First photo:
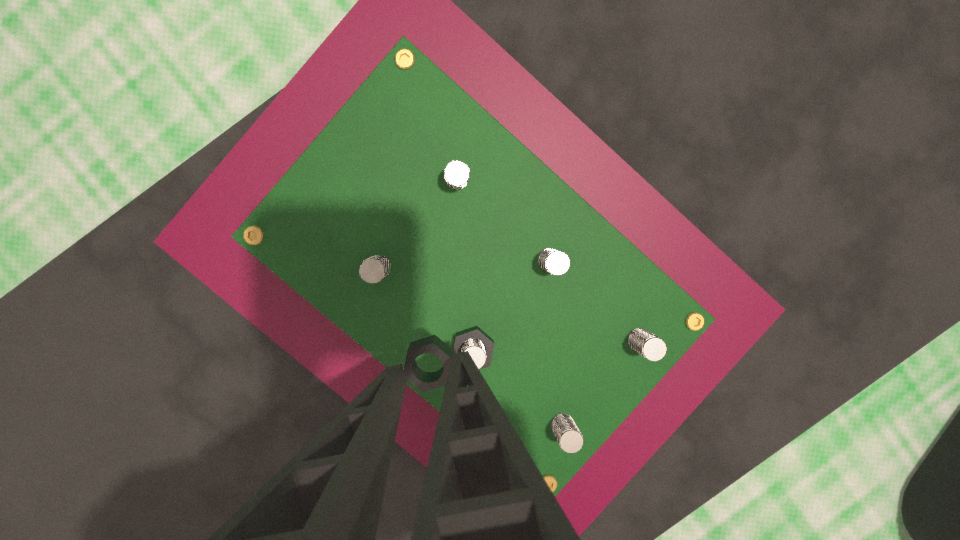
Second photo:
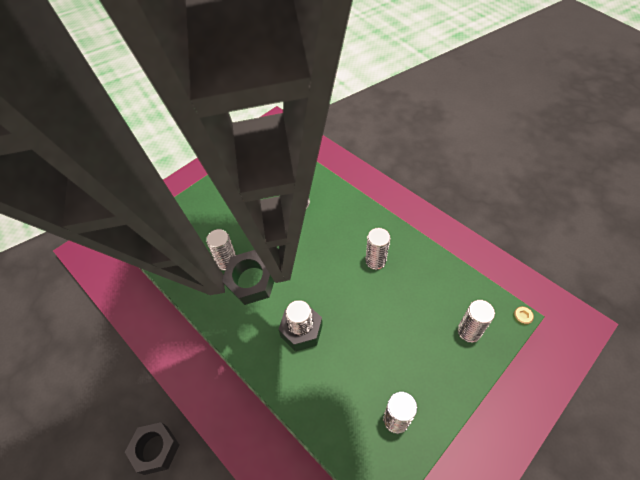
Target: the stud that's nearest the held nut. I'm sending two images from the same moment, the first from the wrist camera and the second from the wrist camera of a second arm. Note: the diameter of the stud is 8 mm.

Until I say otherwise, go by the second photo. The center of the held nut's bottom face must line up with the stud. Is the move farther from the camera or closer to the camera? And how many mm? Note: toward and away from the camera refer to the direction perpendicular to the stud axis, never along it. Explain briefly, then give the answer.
The second photo: leading end at (252, 281), stud at (298, 311)
The first photo: leading end at (430, 358), stud at (473, 358)
Let g be the gap along the axis, d the offset away from the second photo's camera, and s the offset to the right in the second photo
s ≈ -11.1 mm
In the second photo it looks 10.8 mm out along the axis: 0.44 g + 0.9 d + 0.08 s = 10.8
In the first photo it looks -1.5 mm out along the axis: 0.24 g - 0.95 d - 0.2 s = -1.5
Solving: g = 12.2 mm, d = 7.0 mm
Answer: closer, 7.0 mm
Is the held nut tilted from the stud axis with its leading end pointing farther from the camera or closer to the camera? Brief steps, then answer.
Leading end at (252, 281)
10 mm back along its center line: (244, 268)
If it were straight, that would be at (246, 263)
The difference has a component of 4.2 px closer to the camera
At about 3.06 px/mm, that's 4.2 / 3.06 = 1.4 mm
Its tail end leans asin(1.4 / 10) = 8° that way, so its leading end points farther from the camera
Answer: farther
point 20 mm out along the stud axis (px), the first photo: (475, 375)
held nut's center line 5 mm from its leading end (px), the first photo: (428, 365)
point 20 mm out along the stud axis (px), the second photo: (292, 279)
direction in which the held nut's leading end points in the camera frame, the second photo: [0.08, 0.43, 0.90]
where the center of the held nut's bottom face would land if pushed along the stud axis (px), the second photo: (258, 300)
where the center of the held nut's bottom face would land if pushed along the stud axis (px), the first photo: (432, 348)
